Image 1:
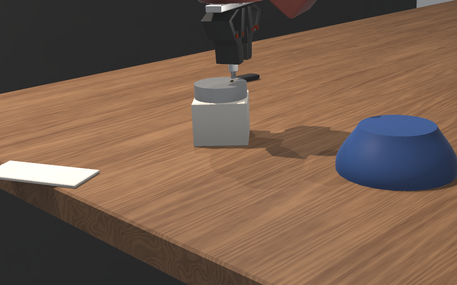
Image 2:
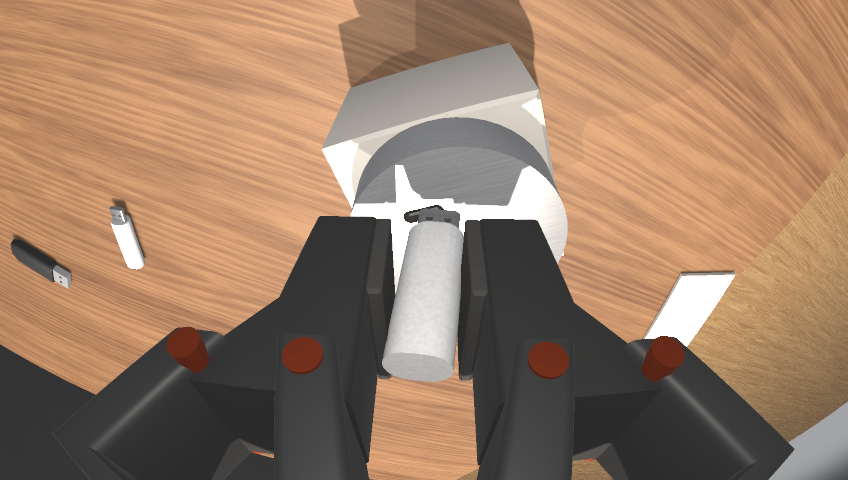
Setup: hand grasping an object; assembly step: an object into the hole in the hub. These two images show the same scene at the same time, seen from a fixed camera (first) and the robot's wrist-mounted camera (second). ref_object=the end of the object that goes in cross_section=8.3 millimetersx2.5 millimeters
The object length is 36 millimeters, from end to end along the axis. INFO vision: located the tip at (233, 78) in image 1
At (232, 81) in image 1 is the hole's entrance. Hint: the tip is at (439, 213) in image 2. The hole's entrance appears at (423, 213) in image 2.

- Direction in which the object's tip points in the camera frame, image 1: [0.03, 0.98, 0.21]
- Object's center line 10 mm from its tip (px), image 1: (233, 67)

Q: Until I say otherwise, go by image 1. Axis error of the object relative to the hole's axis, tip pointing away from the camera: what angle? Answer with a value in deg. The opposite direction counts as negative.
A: -5.9

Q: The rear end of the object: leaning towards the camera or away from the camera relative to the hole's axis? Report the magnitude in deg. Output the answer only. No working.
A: 5.9° away

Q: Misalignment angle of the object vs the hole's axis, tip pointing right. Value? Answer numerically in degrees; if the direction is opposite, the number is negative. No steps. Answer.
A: -0.5
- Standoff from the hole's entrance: 3.7 mm
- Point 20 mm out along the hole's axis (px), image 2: (421, 282)
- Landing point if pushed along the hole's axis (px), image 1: (233, 82)
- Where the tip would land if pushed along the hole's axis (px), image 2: (439, 202)

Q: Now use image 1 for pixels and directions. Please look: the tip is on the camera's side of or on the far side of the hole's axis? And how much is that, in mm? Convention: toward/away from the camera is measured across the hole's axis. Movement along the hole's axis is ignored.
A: 4.3 mm to the camera's side

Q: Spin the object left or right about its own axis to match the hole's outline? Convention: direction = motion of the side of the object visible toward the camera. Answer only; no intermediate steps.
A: Right
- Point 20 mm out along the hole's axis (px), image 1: (231, 60)
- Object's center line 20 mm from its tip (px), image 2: (429, 288)
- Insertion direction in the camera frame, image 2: [0.03, -0.66, 0.75]

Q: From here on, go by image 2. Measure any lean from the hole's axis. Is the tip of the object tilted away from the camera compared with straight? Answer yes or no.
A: no
